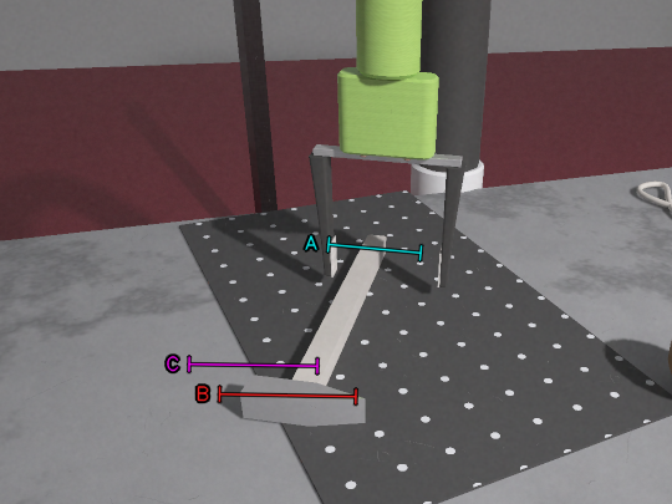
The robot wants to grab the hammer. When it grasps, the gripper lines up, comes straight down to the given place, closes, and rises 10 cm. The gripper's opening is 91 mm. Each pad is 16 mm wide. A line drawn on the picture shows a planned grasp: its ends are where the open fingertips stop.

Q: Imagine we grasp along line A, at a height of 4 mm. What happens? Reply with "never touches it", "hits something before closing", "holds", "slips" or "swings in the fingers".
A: swings in the fingers
